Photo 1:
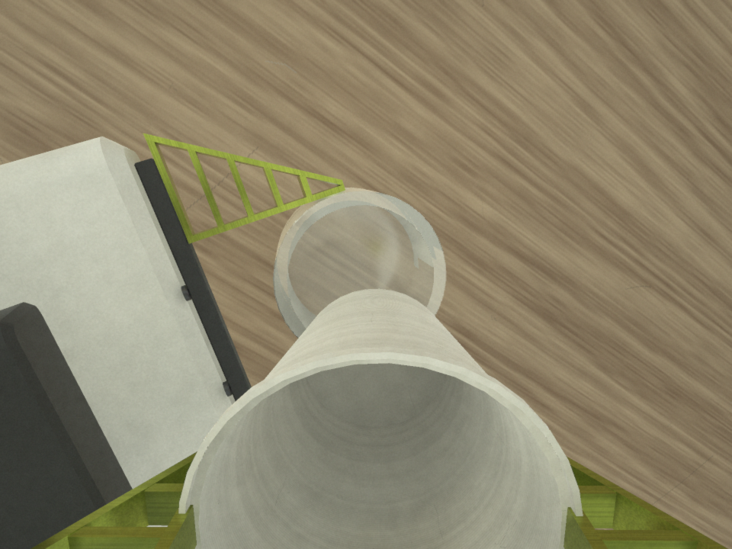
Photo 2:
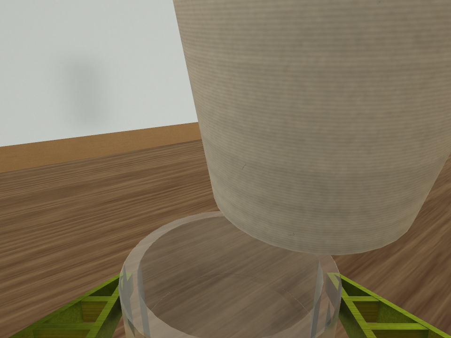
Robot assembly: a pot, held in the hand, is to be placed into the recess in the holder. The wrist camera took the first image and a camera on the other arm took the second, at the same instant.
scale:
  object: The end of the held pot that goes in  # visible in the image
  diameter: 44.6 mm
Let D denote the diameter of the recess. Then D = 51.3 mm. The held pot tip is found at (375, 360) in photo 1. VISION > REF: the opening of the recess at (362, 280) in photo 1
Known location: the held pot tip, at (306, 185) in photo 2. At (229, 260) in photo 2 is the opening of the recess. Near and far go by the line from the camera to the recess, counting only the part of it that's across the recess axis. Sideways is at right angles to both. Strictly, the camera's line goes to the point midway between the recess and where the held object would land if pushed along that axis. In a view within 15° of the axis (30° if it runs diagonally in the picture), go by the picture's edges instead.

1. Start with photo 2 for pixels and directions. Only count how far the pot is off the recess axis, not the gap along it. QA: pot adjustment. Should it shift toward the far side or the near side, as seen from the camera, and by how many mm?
Far side, 3 mm

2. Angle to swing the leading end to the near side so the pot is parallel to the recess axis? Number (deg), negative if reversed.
9

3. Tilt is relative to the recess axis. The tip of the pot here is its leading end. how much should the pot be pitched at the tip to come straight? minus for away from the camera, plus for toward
+9°

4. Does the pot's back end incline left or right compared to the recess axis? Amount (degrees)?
left, 1 deg
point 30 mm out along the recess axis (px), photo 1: (377, 303)
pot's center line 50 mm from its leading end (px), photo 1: (377, 461)
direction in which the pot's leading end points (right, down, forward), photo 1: [0.01, -0.22, 0.98]
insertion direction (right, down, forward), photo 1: [-0.15, -0.21, 0.97]
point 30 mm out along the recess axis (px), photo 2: (230, 161)
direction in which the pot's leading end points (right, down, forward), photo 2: [0.04, 0.87, 0.49]
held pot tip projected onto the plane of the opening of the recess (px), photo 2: (297, 274)
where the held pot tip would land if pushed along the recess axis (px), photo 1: (362, 332)

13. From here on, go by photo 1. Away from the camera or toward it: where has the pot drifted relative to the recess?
Away from it

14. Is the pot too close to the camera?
No.
